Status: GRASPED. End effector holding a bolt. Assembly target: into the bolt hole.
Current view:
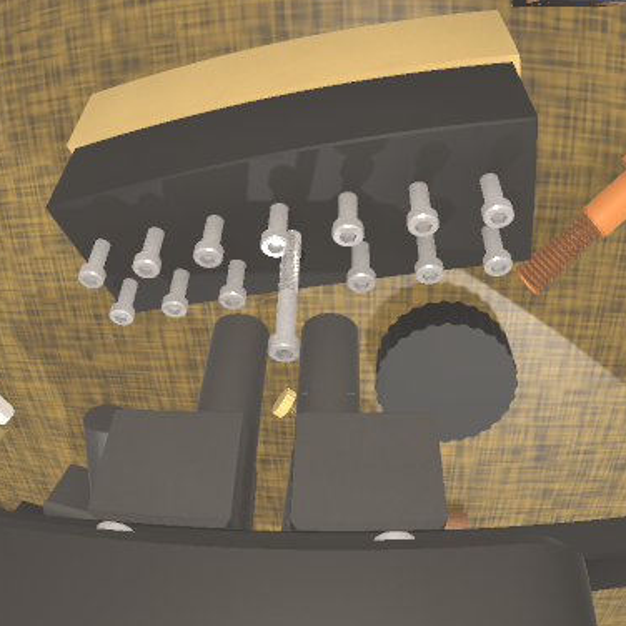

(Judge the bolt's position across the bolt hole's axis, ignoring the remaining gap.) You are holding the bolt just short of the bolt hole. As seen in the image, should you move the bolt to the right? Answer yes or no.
Yes
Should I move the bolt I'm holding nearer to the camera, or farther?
I should move it farther.
